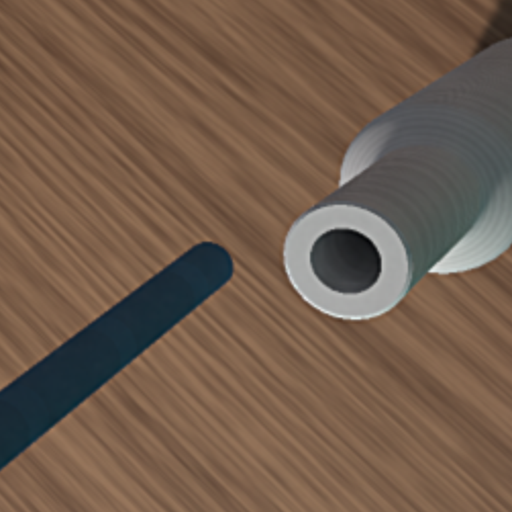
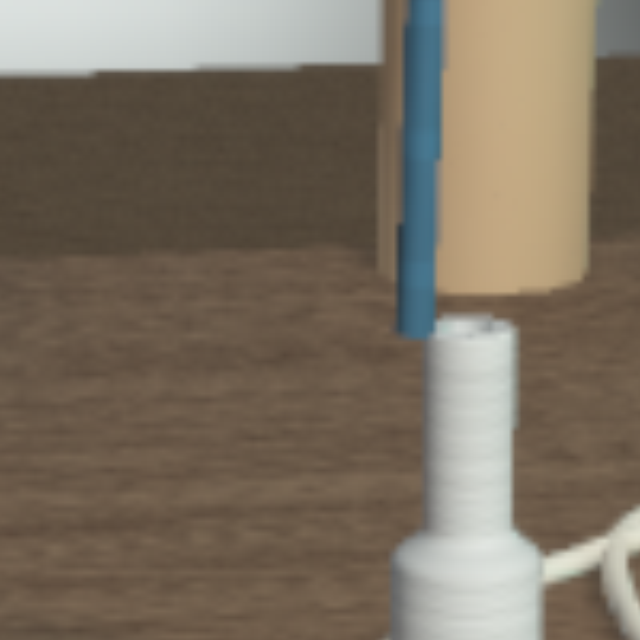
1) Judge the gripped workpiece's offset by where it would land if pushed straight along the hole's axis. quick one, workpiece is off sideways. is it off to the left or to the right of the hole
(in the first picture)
to the left
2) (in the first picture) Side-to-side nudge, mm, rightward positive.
14 mm
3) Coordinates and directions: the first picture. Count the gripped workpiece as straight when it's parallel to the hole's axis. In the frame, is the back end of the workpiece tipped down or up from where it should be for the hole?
down
